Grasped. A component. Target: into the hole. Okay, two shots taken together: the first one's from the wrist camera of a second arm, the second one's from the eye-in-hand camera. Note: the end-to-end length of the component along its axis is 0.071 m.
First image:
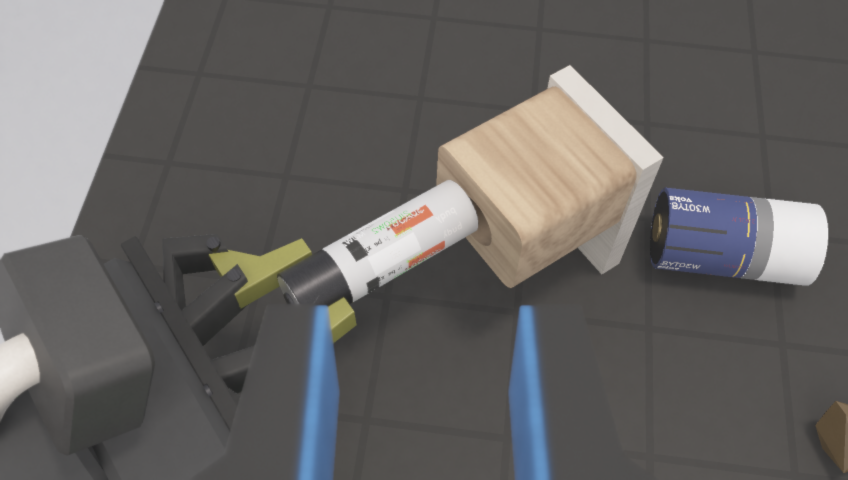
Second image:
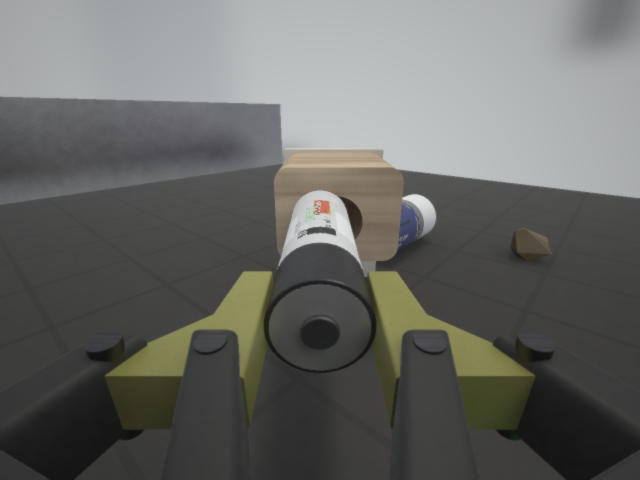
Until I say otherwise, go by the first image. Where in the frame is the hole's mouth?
(473, 219)
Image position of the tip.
(461, 205)
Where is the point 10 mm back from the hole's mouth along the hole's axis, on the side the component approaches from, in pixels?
(451, 232)
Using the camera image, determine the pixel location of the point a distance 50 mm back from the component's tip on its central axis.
(343, 272)
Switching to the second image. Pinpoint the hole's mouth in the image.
(335, 222)
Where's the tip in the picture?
(319, 217)
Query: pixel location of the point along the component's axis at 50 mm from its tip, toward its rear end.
(319, 278)
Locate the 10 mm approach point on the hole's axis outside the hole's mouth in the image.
(336, 231)
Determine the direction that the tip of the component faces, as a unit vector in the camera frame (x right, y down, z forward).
[0.00, -0.36, 0.93]
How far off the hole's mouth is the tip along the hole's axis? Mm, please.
1.2 mm
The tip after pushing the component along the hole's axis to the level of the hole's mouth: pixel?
(319, 216)
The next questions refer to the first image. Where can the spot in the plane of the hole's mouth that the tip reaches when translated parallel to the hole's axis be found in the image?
(464, 204)
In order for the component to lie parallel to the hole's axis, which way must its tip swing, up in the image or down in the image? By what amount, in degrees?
0°
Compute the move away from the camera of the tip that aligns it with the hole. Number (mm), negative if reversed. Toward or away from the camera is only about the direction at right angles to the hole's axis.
-0.3
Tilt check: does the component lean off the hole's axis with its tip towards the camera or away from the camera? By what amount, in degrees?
0°
